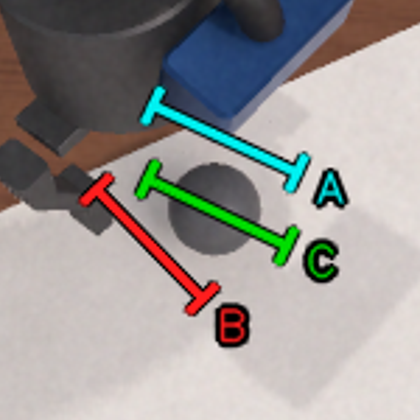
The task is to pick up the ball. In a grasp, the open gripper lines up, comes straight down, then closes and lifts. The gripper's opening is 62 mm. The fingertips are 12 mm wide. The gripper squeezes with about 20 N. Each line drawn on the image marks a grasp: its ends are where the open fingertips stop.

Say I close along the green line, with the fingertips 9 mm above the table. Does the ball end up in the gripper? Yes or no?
Yes
